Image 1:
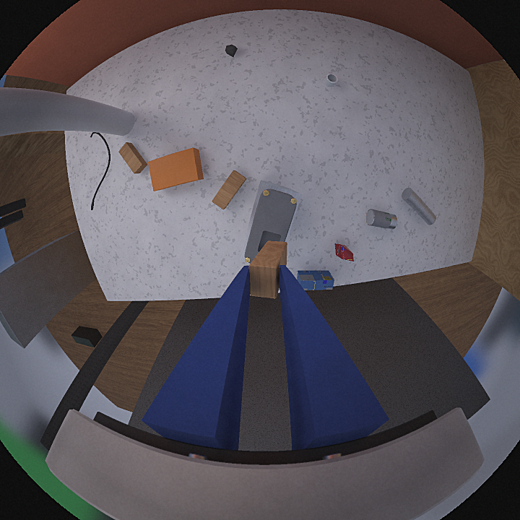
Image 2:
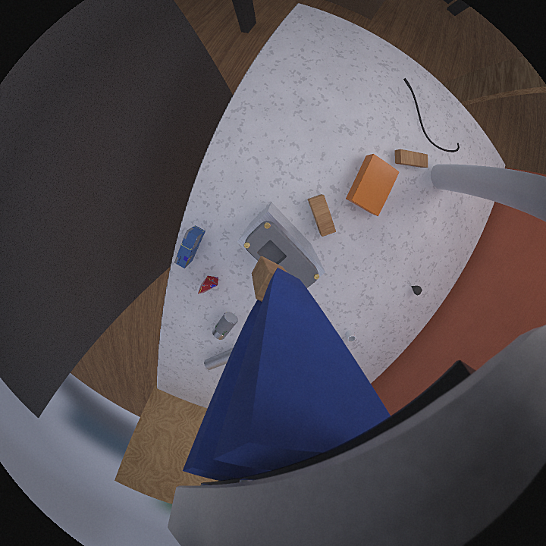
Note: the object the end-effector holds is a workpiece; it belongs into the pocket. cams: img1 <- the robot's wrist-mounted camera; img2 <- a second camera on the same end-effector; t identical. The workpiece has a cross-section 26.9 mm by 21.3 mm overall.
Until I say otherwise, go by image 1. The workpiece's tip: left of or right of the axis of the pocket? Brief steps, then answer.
Tip at (277, 253), pocket at (269, 243)
Gap along the axis ≈ 31.9 mm
Pushed straight in, it lands at (275, 243)
Its miss has a component of 5.9 px right
Scale that way ≈ 0.83 px/mm
Offset = 5.9 / 0.83 = 7.1 mm
So: right
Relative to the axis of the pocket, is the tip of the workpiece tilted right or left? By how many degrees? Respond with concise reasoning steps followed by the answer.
Tip at (277, 253)
50 mm back along its center line: (267, 272)
If it were straight, that would be at (281, 276)
The difference has a component of 13.1 px left
At about 1.21 px/mm, that's 13.1 / 1.21 = 10.8 mm
Its tail end leans asin(10.8 / 50) = 12° that way, so its tip points right
So: 12 degrees right
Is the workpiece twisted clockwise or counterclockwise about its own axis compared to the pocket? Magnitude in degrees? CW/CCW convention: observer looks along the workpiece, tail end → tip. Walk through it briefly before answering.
Across its tip, its midline runs from (267, 252) to (286, 254)
Matched to the pocket, that would run from (268, 250) to (285, 256)
So it's rolled about 16° counterclockwise
So: 16 degrees counterclockwise
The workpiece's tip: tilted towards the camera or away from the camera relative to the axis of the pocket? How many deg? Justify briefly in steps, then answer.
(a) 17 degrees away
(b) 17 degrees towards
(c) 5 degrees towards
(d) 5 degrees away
Tip at (277, 253)
50 mm back along its center line: (267, 272)
If it were straight, that would be at (281, 276)
The difference has a component of 4.8 px towards the camera
At about 1.06 px/mm, that's 4.8 / 1.06 = 4.5 mm
Its tail end leans asin(4.5 / 50) = 5° that way, so its tip points away from the camera
So: d
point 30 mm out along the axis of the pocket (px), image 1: (270, 252)
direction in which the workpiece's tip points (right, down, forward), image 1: [0.24, -0.35, 0.91]
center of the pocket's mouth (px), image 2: (271, 254)
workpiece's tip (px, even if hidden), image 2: (267, 270)
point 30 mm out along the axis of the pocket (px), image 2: (271, 264)
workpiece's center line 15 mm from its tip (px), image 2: (269, 274)
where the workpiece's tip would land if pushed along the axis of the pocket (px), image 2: (268, 259)
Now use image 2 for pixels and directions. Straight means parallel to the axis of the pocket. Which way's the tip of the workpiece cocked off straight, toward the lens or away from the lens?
Away
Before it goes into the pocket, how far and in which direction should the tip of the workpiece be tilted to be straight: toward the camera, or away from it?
11° toward the camera
